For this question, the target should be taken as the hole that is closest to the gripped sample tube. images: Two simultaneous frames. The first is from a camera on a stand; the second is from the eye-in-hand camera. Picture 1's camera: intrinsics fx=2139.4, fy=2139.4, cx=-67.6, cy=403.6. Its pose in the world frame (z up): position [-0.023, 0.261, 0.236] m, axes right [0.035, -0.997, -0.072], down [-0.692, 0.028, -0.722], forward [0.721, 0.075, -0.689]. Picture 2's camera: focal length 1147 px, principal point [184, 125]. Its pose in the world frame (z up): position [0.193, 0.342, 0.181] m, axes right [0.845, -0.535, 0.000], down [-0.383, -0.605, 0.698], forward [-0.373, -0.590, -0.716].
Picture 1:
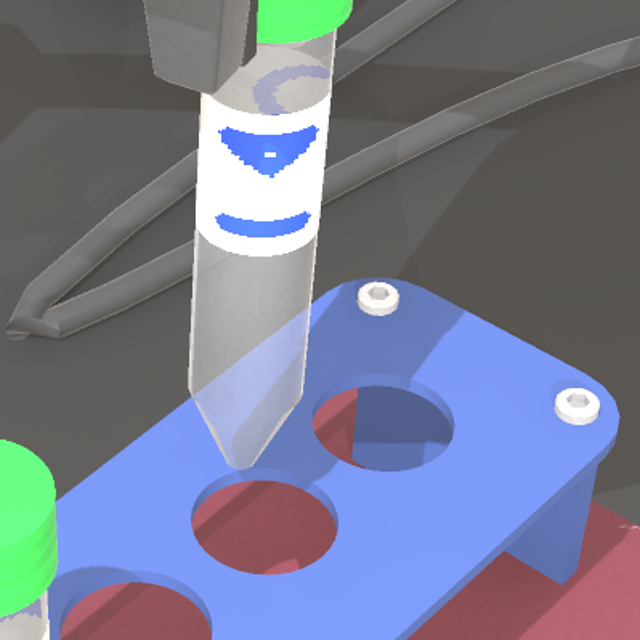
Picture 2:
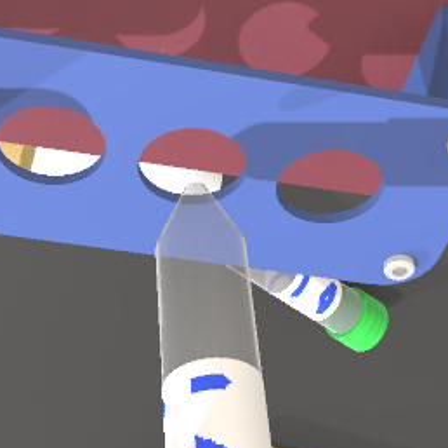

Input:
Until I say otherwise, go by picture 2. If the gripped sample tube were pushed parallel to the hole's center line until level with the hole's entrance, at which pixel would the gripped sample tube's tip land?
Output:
[194, 151]

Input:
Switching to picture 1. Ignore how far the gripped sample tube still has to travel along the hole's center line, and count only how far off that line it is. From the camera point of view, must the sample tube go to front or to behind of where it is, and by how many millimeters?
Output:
To front, 1.7 mm

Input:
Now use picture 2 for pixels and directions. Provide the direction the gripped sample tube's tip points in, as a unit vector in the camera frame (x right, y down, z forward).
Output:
[-0.06, -0.69, 0.72]

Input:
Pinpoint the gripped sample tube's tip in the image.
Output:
[195, 189]

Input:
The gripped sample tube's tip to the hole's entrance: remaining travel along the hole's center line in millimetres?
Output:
7.0 mm

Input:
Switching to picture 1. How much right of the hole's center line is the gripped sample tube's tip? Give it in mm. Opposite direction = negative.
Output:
-2.7

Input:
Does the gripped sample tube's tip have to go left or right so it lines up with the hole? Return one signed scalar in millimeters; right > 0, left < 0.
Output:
2.7

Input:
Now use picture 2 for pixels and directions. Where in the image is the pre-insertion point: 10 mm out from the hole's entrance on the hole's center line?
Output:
[192, 222]

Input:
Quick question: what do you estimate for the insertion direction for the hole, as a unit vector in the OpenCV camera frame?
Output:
[0.00, -0.70, 0.72]

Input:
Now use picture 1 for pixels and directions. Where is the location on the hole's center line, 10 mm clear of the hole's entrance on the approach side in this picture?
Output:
[267, 453]

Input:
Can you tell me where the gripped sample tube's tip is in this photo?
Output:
[240, 460]

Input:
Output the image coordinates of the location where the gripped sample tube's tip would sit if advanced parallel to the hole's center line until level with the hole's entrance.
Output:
[238, 507]

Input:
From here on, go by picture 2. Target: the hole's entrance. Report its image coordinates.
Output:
[192, 167]

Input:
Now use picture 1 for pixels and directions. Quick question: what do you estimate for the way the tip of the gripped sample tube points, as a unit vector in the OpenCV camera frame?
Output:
[0.04, 0.76, 0.65]

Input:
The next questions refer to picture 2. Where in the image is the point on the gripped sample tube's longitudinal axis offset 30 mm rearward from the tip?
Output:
[212, 381]

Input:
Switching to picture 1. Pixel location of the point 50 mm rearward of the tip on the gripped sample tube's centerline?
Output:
[269, 41]

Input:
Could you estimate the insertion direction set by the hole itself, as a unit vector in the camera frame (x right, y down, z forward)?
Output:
[0.07, 0.72, 0.69]

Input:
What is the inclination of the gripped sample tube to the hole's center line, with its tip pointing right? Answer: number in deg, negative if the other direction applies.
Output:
-1

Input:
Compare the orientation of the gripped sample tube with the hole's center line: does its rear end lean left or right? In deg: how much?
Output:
Right, 1 deg

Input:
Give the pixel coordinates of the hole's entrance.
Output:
[264, 520]

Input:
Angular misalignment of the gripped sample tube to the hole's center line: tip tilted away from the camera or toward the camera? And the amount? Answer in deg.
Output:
Toward, 3 deg
